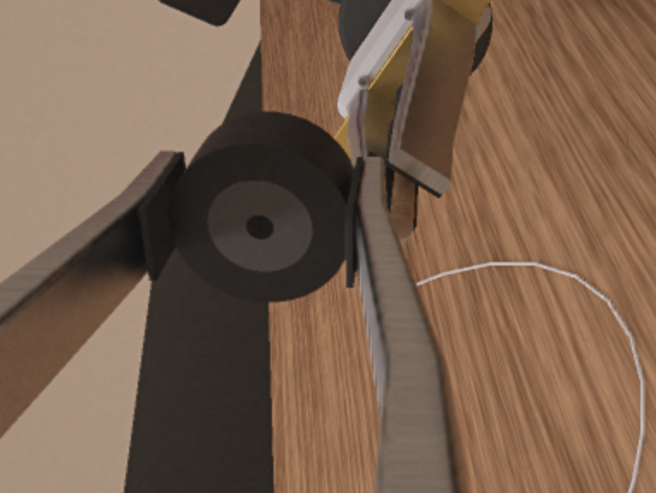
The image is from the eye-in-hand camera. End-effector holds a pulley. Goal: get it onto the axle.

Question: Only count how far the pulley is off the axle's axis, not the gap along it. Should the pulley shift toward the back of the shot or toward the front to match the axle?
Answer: Toward the back
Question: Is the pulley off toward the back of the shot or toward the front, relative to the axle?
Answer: Toward the front
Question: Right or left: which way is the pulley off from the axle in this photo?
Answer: It's off to the left.
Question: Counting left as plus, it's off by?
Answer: 33.7 mm
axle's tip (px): (401, 228)
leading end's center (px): (275, 187)
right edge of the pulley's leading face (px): (357, 205)
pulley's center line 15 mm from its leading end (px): (264, 216)
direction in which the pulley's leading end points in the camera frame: [0.04, -0.44, 0.90]
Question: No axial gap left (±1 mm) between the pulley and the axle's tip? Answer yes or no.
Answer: yes
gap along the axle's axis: 0.2 mm
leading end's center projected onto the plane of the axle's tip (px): (275, 187)
